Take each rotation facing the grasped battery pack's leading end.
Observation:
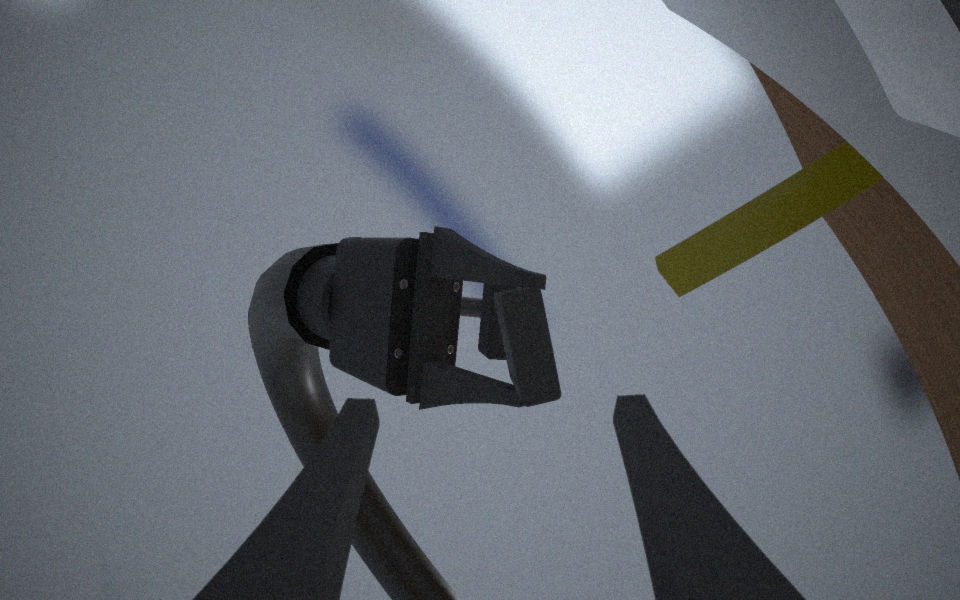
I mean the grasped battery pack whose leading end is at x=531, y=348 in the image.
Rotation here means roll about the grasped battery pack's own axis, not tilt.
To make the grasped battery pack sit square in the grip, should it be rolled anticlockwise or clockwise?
clockwise

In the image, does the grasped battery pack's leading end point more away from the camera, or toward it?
toward
